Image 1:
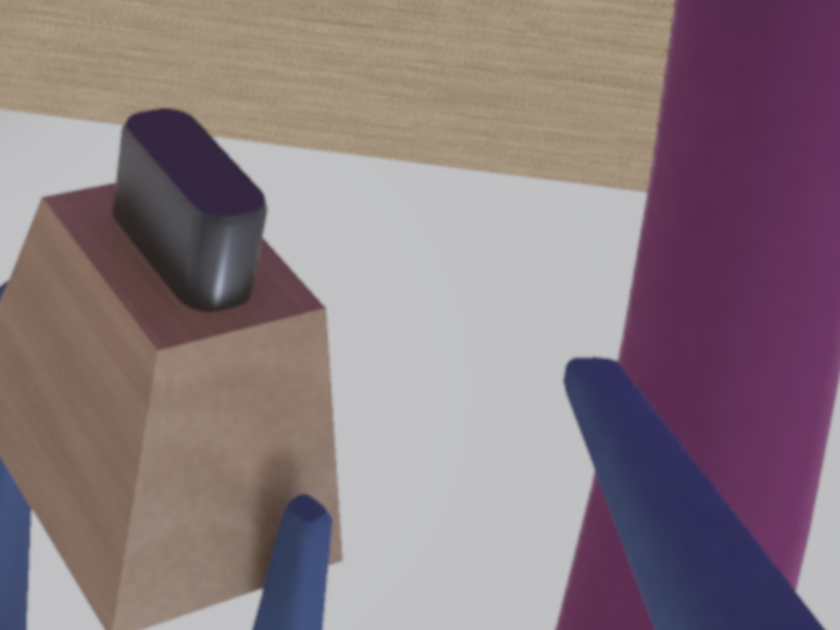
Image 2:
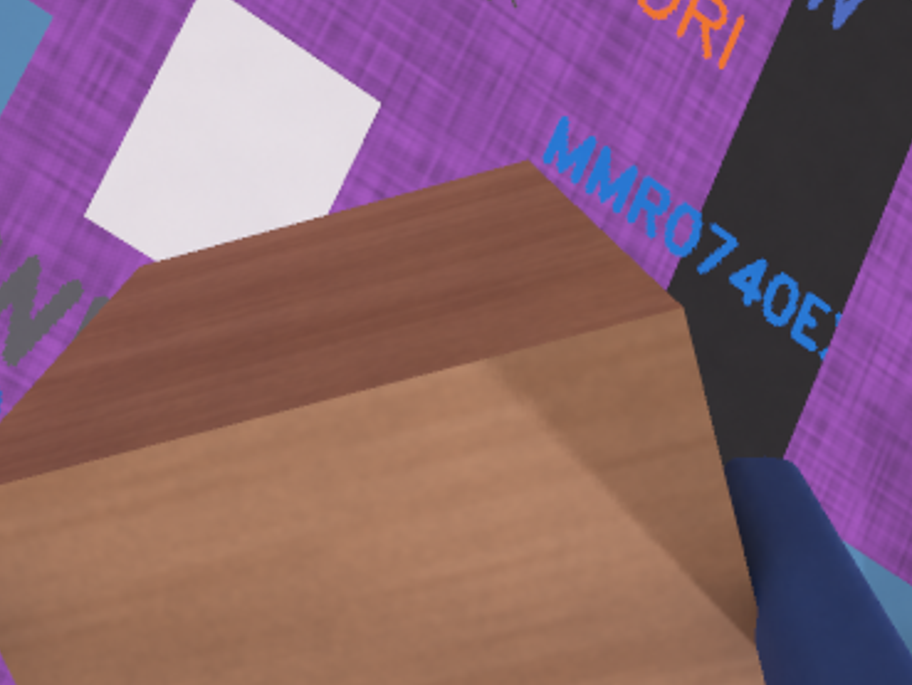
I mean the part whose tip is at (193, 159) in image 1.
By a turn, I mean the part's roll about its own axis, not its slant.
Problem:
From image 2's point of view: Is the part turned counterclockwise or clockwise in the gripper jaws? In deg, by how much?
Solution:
16° counterclockwise
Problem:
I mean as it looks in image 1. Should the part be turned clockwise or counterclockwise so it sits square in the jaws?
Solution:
counterclockwise
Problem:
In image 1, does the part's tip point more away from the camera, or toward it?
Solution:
toward
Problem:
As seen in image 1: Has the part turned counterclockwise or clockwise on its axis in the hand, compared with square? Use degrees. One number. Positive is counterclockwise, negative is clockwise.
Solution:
-16
